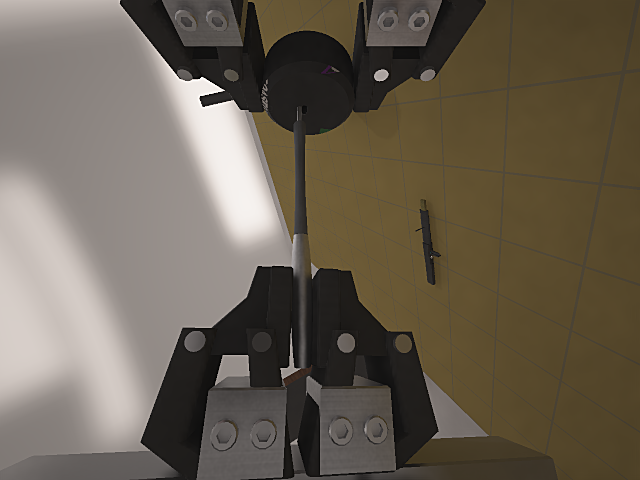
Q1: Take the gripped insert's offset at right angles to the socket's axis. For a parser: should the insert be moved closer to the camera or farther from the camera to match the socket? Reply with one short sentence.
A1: It should be moved farther from the camera.
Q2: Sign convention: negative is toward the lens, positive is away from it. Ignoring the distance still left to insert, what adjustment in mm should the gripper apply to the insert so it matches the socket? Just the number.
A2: 2
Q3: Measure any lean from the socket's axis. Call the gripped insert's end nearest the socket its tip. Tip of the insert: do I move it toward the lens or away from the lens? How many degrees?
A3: Away from the lens, 3°
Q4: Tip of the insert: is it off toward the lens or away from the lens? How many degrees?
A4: Toward the lens, 3°
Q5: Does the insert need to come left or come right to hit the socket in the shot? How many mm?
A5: Right, 2 mm
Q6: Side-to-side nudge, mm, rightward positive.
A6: 2 mm
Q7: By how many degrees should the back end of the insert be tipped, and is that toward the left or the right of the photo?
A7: 2°, toward the left.
